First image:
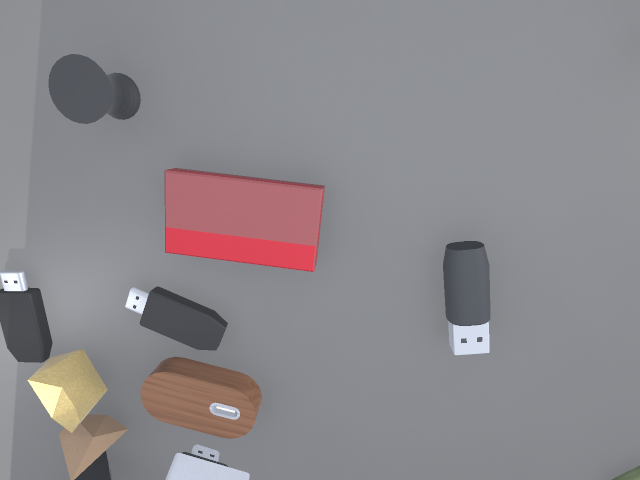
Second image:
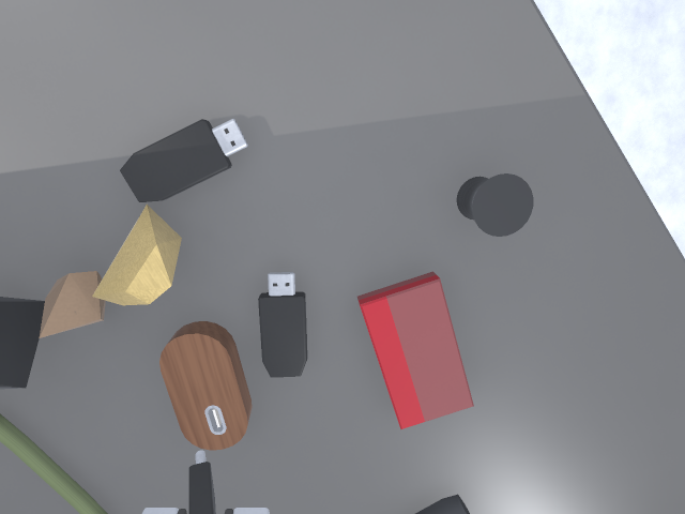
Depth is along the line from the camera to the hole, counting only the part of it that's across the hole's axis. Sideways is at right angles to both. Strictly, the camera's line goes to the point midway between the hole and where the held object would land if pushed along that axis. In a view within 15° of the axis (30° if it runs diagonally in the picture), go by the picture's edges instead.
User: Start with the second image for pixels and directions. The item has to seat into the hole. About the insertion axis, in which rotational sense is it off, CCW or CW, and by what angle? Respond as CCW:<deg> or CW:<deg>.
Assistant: CW:11
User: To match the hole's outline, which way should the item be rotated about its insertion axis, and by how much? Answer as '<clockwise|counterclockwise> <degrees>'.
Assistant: counterclockwise 11
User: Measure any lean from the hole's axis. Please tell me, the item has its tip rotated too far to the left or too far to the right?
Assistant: Too far to the left.
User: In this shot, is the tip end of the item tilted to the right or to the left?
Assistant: It's tilted to the left.
